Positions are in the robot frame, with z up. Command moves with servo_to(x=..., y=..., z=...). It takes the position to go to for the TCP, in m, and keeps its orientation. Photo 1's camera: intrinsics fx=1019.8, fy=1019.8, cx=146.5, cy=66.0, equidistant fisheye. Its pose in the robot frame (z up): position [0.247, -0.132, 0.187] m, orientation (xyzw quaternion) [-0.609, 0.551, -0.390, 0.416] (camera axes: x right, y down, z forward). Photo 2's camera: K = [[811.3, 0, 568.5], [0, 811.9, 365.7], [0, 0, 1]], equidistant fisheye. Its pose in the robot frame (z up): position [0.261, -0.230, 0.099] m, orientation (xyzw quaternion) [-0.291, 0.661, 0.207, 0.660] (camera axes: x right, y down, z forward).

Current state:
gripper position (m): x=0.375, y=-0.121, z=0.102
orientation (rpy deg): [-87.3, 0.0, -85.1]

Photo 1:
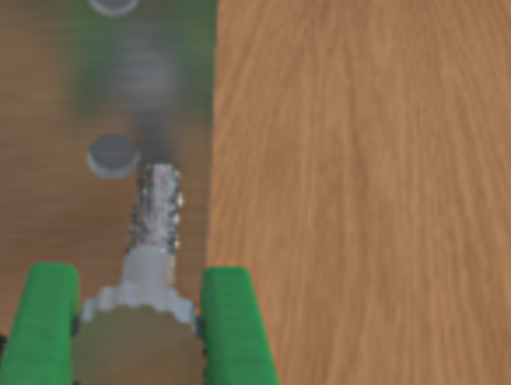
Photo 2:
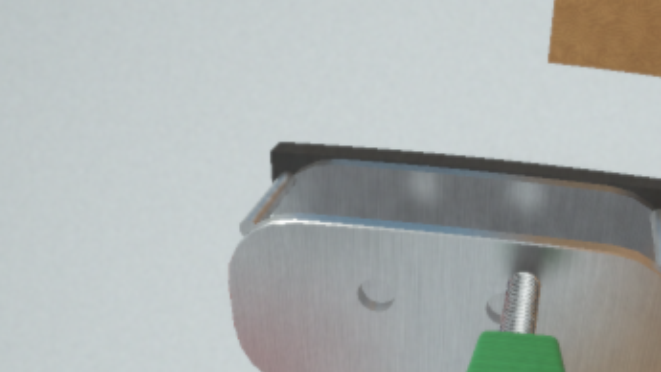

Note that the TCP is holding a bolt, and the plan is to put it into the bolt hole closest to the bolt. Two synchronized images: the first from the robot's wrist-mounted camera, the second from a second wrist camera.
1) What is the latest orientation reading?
[-87.3, 0.0, -85.1]

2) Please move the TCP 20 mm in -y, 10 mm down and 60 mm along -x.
servo_to(x=0.315, y=-0.141, z=0.092)

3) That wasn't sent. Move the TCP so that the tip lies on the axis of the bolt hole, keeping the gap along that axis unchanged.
servo_to(x=0.374, y=-0.112, z=0.106)
